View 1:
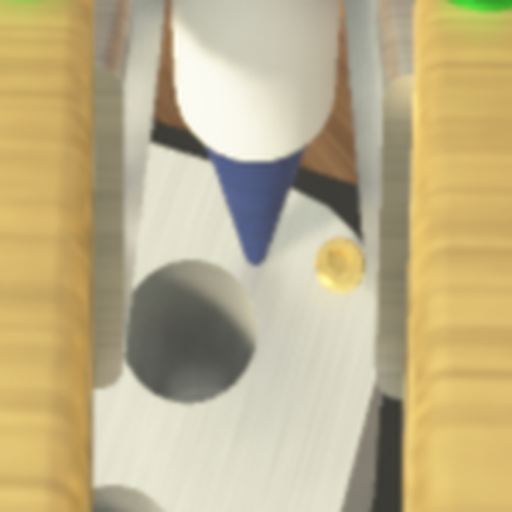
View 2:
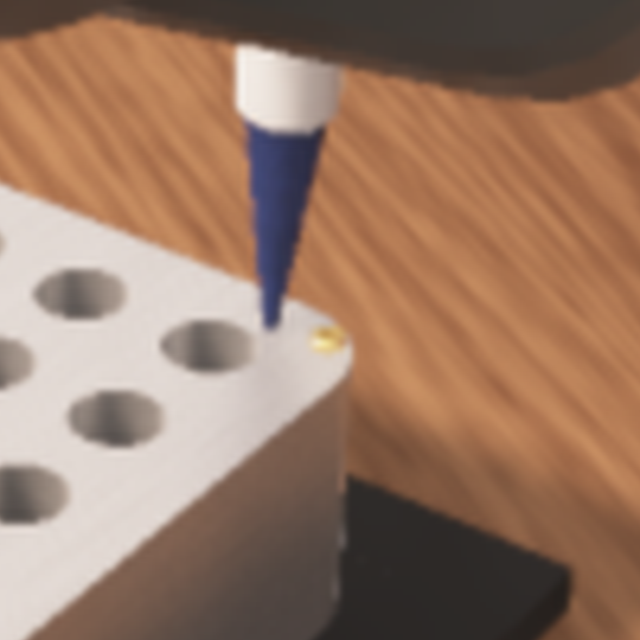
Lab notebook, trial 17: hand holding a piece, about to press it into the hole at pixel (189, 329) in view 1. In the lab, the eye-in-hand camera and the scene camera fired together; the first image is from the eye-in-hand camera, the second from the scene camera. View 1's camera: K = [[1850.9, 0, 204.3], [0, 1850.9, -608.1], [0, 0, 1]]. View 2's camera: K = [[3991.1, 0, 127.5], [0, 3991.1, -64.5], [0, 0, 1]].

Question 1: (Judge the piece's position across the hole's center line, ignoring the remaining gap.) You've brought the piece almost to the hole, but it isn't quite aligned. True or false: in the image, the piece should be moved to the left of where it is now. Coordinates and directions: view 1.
True
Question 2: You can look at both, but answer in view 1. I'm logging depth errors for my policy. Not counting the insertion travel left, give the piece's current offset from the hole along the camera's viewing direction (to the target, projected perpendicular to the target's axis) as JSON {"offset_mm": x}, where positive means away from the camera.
{"offset_mm": 6}
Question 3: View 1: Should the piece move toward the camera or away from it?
toward
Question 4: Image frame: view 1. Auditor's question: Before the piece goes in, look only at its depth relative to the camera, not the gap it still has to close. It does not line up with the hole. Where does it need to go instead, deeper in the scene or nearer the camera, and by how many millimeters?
Nearer the camera, 6 mm
